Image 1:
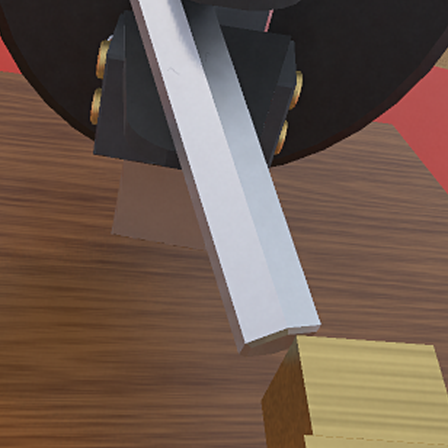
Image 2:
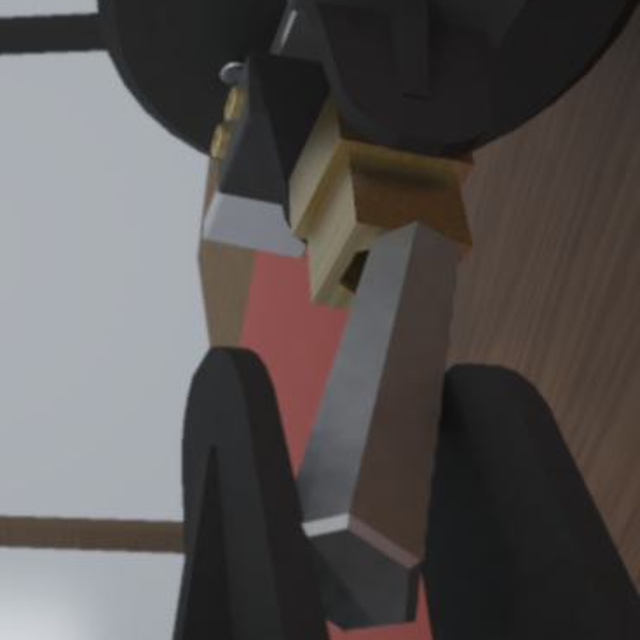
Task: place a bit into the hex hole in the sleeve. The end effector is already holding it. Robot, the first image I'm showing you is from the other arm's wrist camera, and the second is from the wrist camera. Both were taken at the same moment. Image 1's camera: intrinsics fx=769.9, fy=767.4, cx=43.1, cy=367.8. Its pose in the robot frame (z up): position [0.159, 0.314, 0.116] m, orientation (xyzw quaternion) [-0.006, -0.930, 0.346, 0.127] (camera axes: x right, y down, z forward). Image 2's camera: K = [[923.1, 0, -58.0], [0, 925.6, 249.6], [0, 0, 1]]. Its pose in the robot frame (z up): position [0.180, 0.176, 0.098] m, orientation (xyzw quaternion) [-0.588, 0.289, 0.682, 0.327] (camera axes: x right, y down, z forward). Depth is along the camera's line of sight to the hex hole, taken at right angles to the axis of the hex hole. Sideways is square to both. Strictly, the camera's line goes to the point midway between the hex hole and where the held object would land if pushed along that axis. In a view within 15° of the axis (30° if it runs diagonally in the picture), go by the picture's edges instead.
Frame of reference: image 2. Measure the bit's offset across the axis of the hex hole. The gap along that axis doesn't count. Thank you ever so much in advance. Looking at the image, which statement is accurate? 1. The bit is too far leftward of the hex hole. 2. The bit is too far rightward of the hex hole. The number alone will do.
2
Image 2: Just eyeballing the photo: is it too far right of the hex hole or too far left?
It's too far right.
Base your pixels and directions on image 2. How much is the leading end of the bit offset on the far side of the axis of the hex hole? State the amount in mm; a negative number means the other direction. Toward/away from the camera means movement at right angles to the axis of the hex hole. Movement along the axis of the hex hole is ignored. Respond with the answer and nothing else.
-6
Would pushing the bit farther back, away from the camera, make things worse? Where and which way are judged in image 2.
No
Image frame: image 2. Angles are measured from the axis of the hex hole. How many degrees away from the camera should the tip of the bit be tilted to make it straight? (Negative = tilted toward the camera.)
-24.0°
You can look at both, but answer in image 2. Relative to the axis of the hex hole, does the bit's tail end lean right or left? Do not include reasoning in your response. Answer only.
left
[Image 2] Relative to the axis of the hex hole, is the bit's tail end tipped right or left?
left
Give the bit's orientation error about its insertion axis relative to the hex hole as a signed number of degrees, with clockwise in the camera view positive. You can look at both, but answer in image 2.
-19.5°
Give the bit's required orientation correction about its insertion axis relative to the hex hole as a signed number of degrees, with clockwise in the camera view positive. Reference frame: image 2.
19.5°
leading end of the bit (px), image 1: (280,344)
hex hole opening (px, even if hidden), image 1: (341,374)
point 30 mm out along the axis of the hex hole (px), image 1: (303,185)
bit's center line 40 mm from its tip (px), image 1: (183,44)
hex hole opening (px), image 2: (387,275)
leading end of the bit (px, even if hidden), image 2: (415,260)
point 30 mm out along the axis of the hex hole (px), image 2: (420,506)
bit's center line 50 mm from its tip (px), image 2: (350,553)
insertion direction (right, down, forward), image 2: [0.22, -0.71, 0.67]
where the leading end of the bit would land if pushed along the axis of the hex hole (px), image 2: (411,238)
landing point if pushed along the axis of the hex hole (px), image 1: (284,370)
